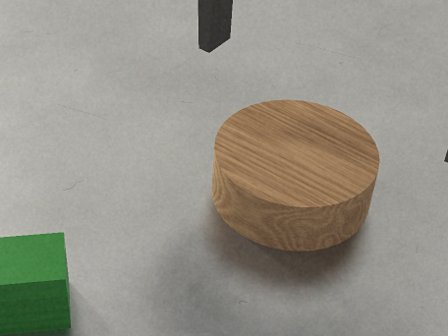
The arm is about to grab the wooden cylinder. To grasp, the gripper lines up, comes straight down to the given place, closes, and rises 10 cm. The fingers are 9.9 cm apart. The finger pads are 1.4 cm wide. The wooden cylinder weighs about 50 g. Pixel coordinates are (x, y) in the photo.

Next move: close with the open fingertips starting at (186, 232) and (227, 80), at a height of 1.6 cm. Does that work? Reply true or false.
false
